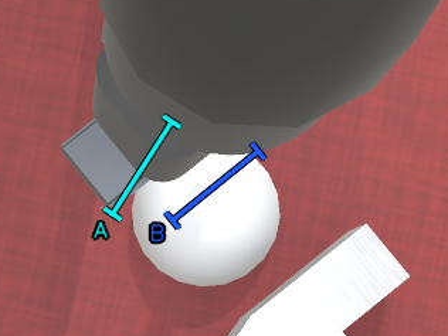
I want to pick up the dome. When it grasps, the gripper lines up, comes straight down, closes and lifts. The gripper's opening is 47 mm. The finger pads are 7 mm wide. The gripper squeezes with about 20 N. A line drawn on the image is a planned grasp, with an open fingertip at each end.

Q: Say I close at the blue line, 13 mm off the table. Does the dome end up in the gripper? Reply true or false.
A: false
